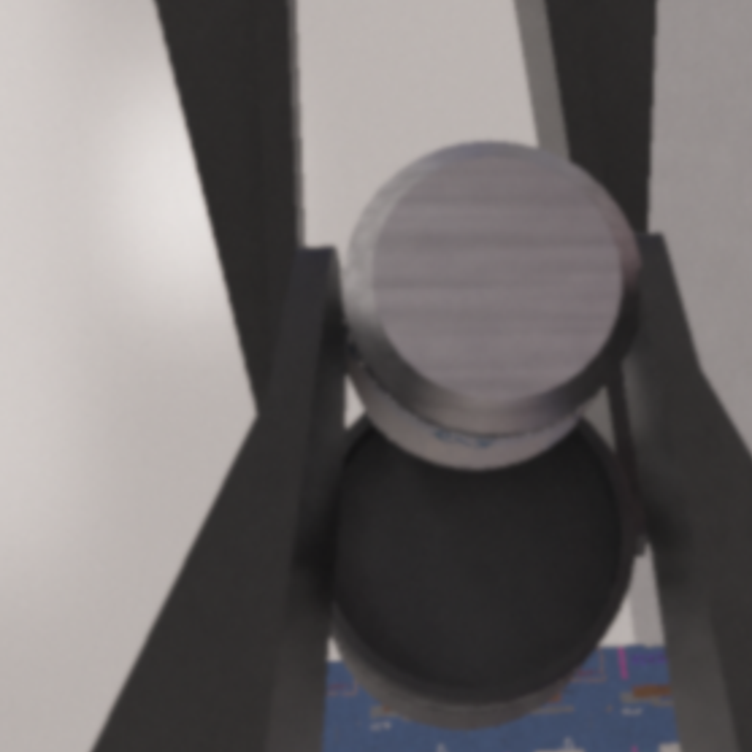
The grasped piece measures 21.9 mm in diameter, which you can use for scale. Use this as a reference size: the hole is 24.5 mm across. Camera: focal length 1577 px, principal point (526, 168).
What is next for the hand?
Tilt the grasped piece's back end 3 deg to the left and 5 deg toward the top of the picture, pivoting on its leading end. Move the grasped piece 1.6 cm toward the bottom of the picture. Then slide it straight in.
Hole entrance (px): (472, 530)
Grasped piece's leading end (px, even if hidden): (472, 342)
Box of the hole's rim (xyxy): [321, 385, 621, 687]
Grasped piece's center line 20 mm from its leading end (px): (494, 282)
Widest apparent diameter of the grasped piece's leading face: 211 px
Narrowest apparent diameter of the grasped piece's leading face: 206 px
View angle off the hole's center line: 11 deg
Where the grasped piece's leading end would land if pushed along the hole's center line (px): (471, 347)
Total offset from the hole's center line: 1.6 cm
